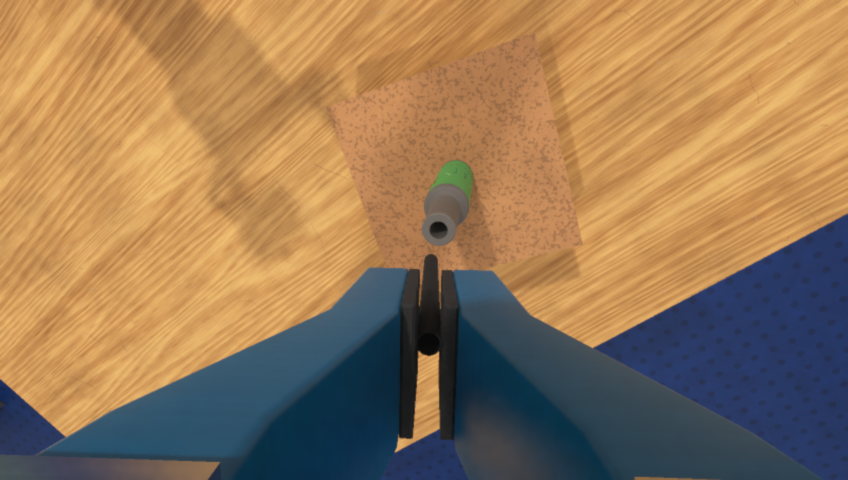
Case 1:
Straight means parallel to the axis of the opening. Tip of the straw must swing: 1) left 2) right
2

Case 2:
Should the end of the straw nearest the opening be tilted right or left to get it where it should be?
right

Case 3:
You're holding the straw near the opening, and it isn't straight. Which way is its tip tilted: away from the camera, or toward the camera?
away

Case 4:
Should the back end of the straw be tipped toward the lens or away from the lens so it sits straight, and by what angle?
Away from the lens, 11°

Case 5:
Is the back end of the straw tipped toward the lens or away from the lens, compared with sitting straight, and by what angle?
Toward the lens, 11°

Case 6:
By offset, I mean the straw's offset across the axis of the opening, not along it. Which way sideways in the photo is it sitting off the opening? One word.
right

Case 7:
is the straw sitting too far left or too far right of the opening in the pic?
too far right

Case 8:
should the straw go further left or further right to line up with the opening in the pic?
further left

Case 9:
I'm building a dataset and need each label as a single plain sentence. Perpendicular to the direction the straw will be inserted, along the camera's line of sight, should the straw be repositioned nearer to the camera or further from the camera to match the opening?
It should be repositioned nearer to the camera.

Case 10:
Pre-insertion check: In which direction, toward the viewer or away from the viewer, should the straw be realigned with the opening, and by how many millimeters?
Toward the viewer, 2.5 mm
